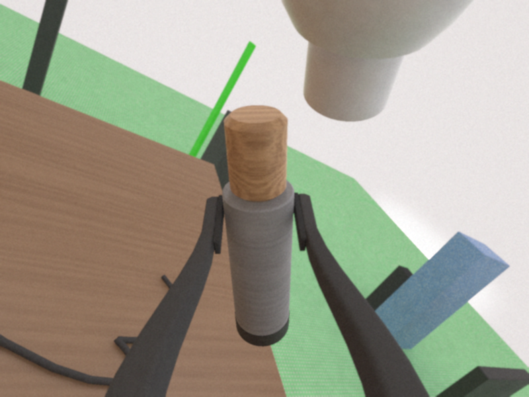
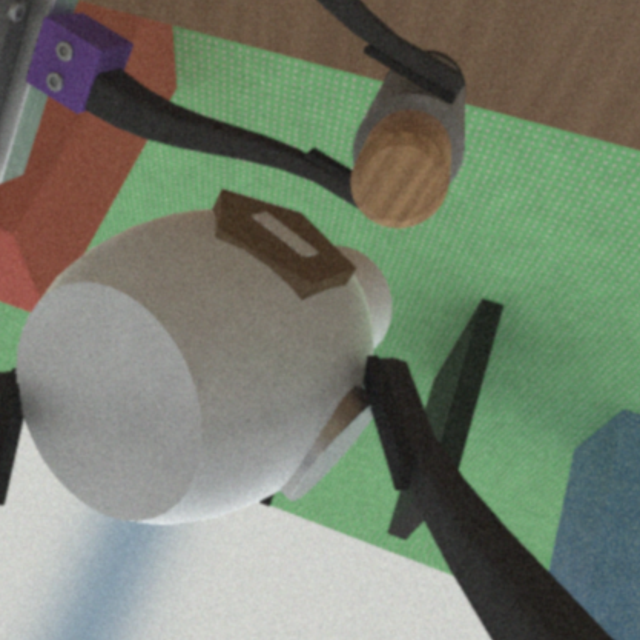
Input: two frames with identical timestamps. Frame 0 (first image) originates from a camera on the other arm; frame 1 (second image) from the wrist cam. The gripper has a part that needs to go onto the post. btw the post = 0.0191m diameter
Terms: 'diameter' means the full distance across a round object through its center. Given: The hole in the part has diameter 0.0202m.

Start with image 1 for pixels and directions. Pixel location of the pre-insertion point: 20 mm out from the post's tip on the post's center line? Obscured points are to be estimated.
x=253, y=38
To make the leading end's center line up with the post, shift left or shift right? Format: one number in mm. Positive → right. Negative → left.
-25.9
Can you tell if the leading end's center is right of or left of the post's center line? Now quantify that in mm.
right, 25.9 mm
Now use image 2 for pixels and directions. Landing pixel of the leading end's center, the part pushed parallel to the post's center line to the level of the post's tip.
x=339, y=295
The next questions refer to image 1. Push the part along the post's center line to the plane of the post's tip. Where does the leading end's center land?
x=343, y=108
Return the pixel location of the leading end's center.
x=344, y=93
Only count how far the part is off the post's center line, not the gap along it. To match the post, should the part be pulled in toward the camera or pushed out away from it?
Pulled in
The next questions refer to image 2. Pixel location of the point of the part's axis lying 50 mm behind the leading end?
x=200, y=362
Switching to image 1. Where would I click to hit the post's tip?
x=255, y=113
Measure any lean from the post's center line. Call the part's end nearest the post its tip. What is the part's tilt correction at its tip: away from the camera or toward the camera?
The tip needs 21° toward the camera.
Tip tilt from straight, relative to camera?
21° away from the camera.
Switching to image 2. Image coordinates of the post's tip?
x=398, y=184
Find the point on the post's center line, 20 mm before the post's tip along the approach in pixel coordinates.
x=390, y=216
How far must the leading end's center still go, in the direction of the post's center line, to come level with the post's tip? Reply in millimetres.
4.5 mm
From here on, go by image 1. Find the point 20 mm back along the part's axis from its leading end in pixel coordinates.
x=360, y=25
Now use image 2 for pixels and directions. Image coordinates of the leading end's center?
x=336, y=303
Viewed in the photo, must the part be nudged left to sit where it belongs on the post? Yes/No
No
